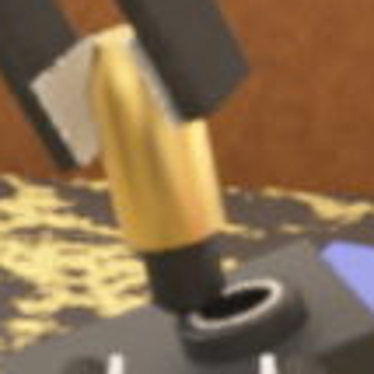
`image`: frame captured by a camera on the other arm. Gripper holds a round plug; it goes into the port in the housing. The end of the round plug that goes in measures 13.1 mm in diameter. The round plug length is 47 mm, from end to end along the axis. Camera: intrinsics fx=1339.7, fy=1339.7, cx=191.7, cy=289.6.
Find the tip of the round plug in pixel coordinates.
(191, 303)
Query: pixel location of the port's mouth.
(235, 303)
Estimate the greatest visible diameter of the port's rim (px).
80
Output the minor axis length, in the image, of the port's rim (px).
28
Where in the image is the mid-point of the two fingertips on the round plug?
(155, 122)
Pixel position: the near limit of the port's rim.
(241, 316)
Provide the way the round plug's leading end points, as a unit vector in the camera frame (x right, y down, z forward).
[0.21, 0.89, 0.40]
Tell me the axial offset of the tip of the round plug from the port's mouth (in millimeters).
0.8
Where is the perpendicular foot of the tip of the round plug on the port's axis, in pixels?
(233, 299)
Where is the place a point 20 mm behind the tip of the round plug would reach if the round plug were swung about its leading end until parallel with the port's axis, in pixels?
(150, 195)
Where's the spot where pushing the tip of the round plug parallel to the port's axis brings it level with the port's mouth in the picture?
(193, 307)
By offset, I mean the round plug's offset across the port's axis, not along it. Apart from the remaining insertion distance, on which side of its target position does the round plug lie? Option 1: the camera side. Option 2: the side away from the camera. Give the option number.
2
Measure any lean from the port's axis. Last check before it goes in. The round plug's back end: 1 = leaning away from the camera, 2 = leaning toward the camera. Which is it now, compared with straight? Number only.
2
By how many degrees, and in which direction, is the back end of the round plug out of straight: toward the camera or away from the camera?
4.8°, toward the camera
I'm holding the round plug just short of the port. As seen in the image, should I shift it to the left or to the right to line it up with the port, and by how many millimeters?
To the right, 6.8 mm
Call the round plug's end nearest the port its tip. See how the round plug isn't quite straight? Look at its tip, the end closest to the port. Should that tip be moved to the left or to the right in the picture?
Right
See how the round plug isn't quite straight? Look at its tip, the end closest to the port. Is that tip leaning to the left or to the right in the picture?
Left
